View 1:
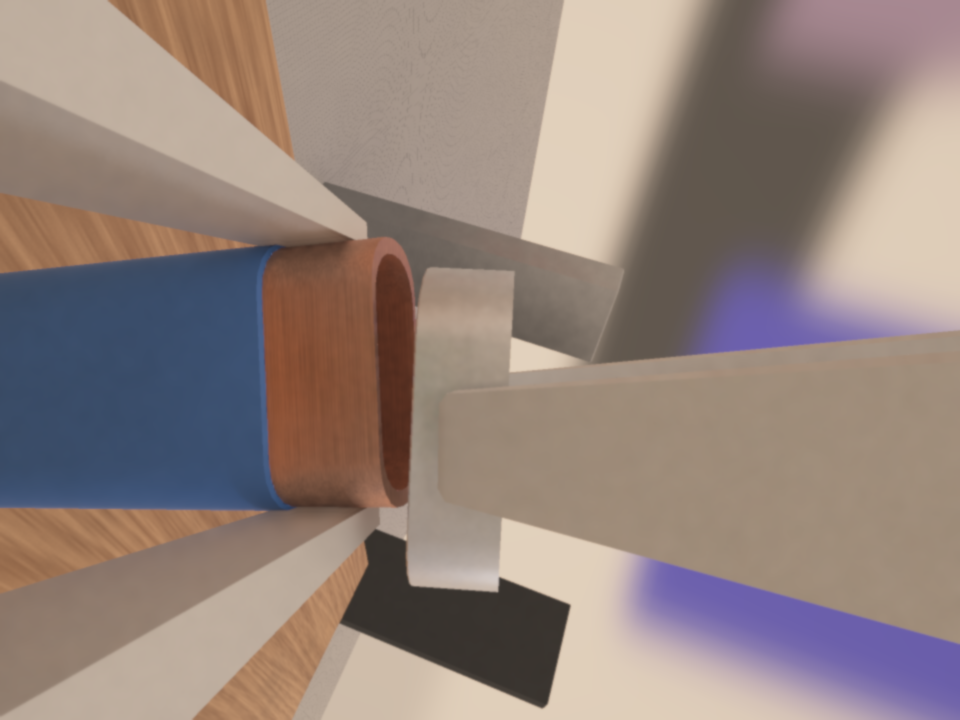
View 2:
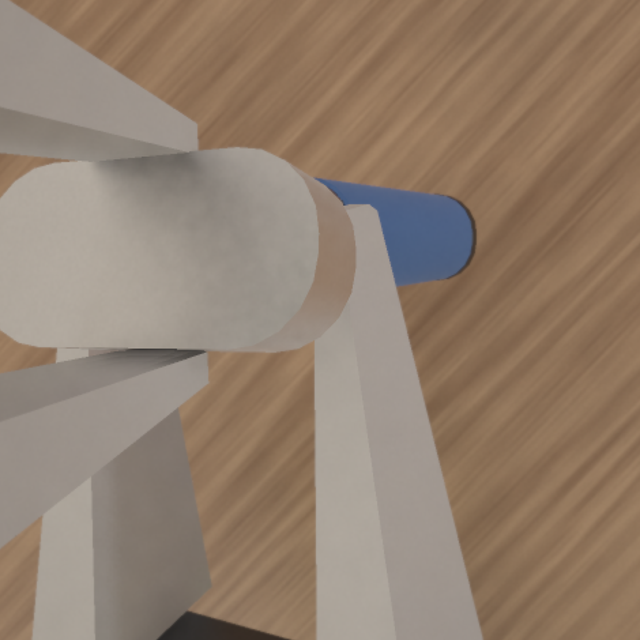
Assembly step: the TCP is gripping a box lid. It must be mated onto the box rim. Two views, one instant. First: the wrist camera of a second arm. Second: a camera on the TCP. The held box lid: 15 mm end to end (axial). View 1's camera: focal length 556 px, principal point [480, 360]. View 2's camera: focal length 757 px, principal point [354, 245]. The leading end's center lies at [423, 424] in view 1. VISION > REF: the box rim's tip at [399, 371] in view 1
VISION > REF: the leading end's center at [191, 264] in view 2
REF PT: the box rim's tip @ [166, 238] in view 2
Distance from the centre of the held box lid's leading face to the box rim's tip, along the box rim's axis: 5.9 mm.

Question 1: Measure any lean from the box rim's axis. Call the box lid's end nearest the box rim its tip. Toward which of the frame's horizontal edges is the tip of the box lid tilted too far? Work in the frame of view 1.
Toward the top edge
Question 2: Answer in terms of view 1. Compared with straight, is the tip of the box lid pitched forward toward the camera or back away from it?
The tip is pitched forward toward the camera.
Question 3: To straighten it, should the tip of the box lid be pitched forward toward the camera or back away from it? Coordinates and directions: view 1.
The tip should be pitched back away from the camera.
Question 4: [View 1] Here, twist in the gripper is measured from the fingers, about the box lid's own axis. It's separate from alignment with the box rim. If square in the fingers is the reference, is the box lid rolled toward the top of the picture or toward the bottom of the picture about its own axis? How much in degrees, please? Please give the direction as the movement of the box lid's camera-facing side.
Up, 1 deg
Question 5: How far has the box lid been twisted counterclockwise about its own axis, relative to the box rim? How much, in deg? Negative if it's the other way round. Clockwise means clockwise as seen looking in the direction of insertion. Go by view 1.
3
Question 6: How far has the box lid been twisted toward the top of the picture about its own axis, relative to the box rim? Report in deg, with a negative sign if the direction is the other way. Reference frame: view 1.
-3
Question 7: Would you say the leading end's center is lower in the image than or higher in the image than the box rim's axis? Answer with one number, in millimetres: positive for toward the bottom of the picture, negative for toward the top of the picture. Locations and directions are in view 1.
10
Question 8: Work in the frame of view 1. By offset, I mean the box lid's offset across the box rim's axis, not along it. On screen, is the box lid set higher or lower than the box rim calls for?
lower
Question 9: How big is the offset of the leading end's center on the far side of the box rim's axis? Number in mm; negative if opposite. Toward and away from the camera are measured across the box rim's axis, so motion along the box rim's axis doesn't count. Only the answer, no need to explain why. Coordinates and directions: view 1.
-4
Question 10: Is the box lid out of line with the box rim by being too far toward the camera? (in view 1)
Yes
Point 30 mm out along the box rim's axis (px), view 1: [552, 364]
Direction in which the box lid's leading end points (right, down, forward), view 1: [-1.00, -0.05, 0.05]
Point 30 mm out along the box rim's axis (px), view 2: [28, 239]
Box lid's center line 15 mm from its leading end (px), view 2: [136, 250]
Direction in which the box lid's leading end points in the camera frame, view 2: [0.33, 0.16, 0.93]
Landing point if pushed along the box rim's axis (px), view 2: [212, 262]
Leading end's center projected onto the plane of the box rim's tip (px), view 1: [393, 425]
